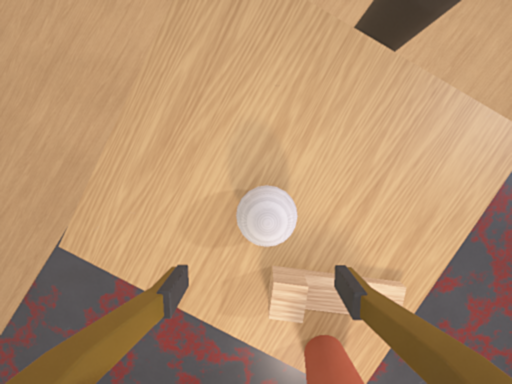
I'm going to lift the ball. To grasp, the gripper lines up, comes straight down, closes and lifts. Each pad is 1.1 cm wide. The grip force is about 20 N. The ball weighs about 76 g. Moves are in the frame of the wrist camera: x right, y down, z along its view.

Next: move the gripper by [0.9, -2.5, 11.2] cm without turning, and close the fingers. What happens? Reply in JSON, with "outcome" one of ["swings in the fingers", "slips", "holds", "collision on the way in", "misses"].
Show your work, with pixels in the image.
Open fingertips: [225, 216] and [311, 216]
Their height above the table: 3.9 cm
Way in: clear.
The fingers overlap it by 2.3 cm from their tips.
Width at the pads: 6.0 cm
Once gripped, the pads press on it about 10° from head-on.
Weight: about 76 g
Center of mass: [266, 215], 0.1 cm horizontally from the middle of where it's gripped
The pads can hold that.
Answer: {"outcome": "holds"}

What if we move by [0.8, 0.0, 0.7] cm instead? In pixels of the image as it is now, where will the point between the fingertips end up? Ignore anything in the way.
[273, 272]

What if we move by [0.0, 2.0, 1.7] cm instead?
[260, 298]
